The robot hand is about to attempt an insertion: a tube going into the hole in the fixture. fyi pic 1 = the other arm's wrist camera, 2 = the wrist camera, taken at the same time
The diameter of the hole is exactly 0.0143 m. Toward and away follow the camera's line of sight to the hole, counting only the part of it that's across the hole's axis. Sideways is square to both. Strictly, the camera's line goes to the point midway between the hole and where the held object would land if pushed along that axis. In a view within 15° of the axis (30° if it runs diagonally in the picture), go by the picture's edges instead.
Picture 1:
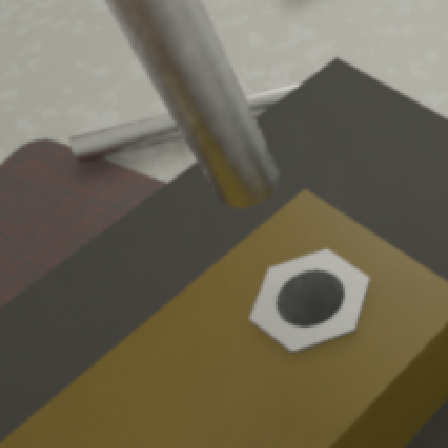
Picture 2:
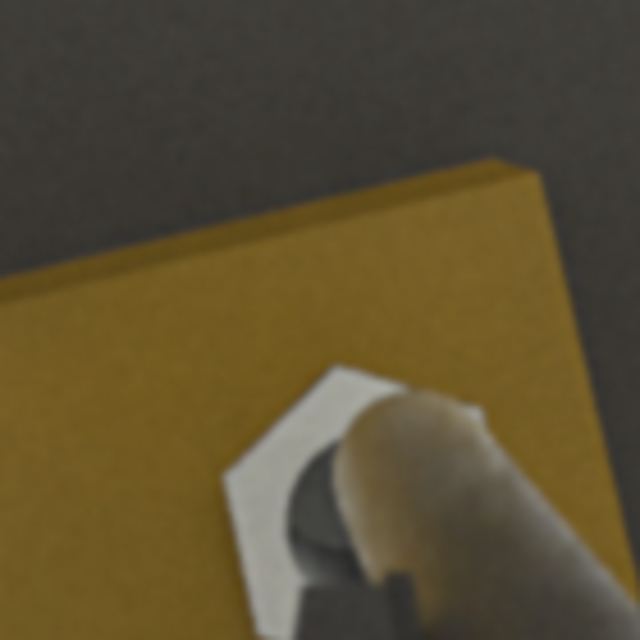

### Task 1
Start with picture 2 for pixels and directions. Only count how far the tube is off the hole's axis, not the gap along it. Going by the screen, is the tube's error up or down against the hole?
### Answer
The error is up on the screen.
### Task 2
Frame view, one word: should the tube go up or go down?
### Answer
down
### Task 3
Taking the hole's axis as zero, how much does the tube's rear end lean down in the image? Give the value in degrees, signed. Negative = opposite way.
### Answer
0
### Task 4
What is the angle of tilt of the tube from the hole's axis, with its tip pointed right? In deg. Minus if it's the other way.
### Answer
0
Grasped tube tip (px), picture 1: [248, 183]
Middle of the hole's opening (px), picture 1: [310, 297]
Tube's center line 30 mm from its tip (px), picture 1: [176, 42]
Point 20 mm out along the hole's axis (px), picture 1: [280, 238]
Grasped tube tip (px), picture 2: [413, 473]
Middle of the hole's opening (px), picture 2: [371, 521]
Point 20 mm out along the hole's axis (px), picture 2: [395, 575]
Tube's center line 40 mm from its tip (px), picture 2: [493, 604]
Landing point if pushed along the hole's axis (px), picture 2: [377, 414]
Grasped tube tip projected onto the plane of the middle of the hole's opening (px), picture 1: [292, 270]
